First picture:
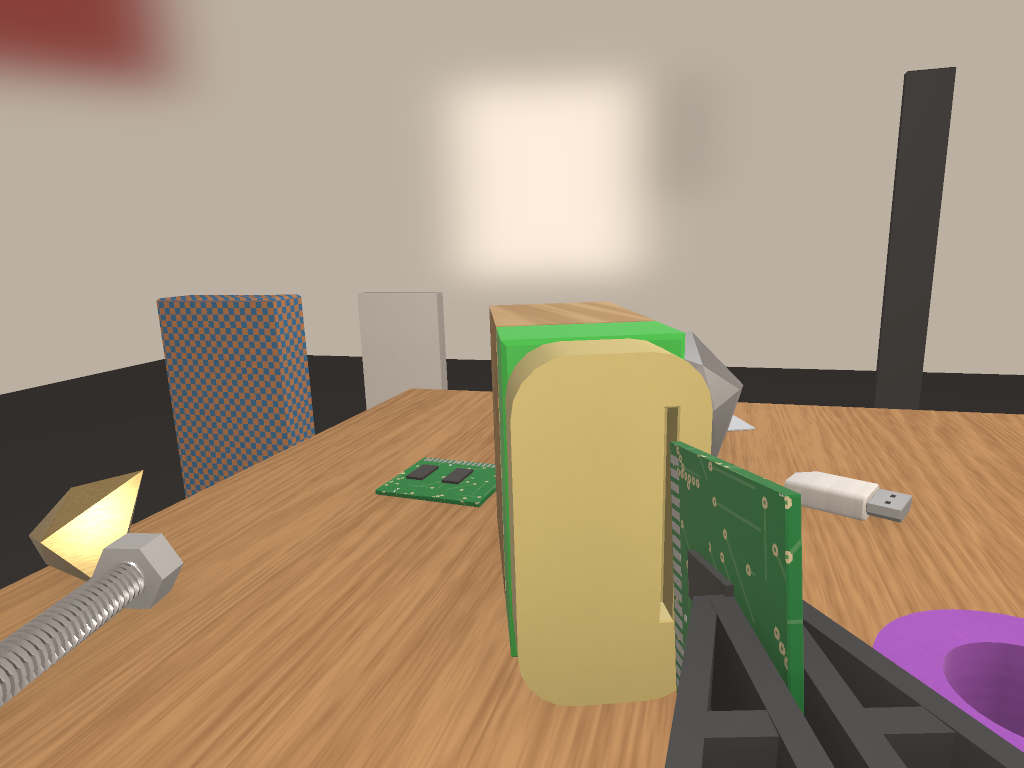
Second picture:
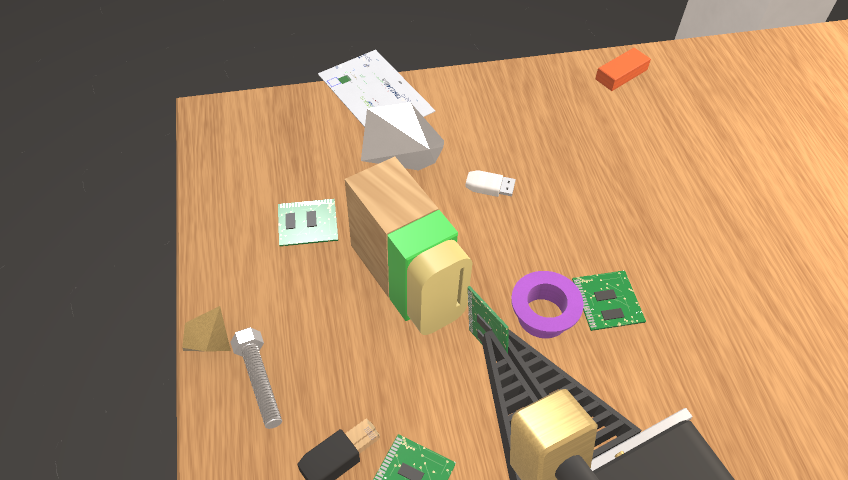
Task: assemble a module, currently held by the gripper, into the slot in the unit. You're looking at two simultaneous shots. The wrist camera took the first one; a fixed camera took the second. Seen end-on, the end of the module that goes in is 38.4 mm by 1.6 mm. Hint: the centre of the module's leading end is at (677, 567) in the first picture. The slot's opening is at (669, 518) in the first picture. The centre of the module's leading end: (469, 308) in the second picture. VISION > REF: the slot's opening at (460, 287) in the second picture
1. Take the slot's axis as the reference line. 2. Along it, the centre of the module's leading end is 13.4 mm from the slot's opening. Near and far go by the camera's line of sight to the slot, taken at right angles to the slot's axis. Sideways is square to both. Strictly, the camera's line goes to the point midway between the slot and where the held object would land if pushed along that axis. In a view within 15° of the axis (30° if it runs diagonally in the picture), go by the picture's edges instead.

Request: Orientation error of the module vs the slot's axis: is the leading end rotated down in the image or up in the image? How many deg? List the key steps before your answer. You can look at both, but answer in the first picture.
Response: Leading end at (677, 567)
30 mm back along its center line: (770, 666)
If it were straight, that would be at (769, 709)
The difference has a component of 40.7 px up in the image
At about 8.42 px/mm, that's 40.7 / 8.42 = 4.8 mm
Its tail end leans asin(4.8 / 30) = 9° that way, so its leading end points down in the image
=> Down, 9°
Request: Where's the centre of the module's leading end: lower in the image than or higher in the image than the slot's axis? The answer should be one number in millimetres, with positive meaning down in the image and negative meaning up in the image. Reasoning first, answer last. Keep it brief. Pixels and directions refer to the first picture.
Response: Leading end at (677, 567), slot at (669, 518)
Gap along the axis ≈ 13.4 mm
Pushed straight in, it lands at (652, 529)
Its miss has a component of 9.9 px down in the image
Scale that way ≈ 5.44 px/mm
Offset = 9.9 / 5.44 = 1.8 mm
=> 1.8
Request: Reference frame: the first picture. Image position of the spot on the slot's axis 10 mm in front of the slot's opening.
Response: (688, 545)
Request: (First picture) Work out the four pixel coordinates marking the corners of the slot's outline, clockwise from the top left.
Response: (665, 408), (678, 407), (672, 620), (660, 621)
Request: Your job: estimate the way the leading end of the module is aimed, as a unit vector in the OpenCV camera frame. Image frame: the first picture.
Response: [-0.07, -0.05, 1.00]
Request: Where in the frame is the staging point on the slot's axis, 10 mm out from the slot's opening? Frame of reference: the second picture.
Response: (470, 300)
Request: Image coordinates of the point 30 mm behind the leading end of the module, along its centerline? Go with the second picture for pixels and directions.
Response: (501, 343)
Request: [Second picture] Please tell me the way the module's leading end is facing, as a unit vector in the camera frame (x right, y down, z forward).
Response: [-0.54, -0.57, 0.62]
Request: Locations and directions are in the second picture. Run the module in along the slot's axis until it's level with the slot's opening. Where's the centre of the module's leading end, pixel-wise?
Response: (456, 291)
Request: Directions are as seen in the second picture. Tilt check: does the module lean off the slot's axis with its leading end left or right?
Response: Left
